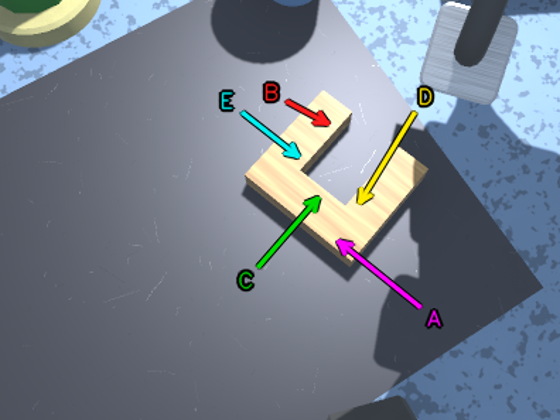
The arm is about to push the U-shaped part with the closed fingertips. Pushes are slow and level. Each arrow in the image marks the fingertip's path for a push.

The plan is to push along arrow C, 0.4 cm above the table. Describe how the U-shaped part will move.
It slides along with almost no turn.
